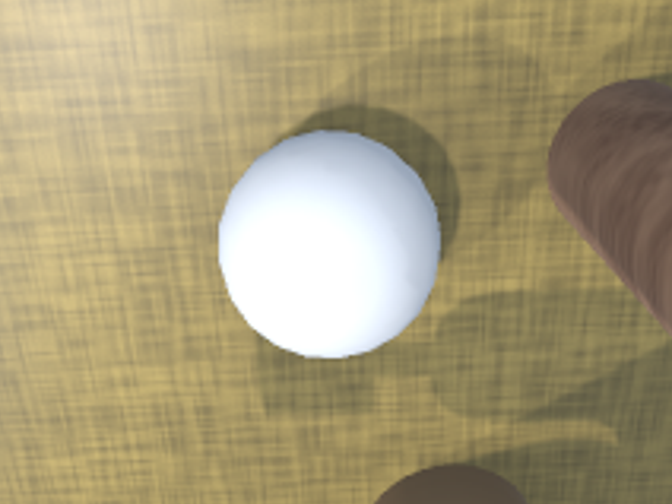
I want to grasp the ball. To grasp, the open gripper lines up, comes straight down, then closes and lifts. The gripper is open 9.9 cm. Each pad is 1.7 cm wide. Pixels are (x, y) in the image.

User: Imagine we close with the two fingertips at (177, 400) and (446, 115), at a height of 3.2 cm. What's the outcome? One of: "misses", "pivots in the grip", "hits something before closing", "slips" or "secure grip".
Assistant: secure grip
